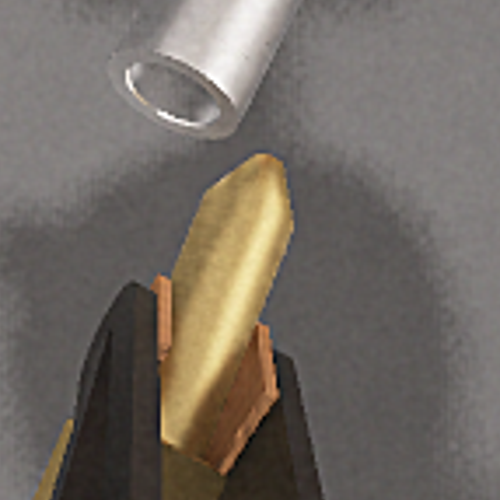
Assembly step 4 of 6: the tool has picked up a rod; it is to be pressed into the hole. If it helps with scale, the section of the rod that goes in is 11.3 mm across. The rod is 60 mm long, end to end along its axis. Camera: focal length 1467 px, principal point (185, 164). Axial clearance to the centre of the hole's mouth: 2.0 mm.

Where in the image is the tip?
(269, 160)

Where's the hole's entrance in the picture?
(172, 95)

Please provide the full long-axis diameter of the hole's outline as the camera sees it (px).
99 px

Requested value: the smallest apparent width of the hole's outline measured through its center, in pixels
45 px

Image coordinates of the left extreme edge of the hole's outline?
(128, 72)

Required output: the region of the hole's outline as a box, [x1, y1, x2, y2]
[127, 64, 217, 125]

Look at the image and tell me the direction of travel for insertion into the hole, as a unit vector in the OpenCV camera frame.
[0.42, -0.81, 0.42]

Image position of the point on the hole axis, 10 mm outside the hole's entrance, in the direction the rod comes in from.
(136, 161)

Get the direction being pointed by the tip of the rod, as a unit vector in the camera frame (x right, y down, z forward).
[0.37, -0.87, 0.32]

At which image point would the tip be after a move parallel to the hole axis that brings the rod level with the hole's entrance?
(275, 147)

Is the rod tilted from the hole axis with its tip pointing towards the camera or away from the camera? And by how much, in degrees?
Towards, 6°

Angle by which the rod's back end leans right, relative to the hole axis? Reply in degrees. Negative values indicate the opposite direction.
+4

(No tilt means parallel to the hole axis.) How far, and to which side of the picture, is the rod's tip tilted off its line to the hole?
4° to the left

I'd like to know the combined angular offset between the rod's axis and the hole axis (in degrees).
8°
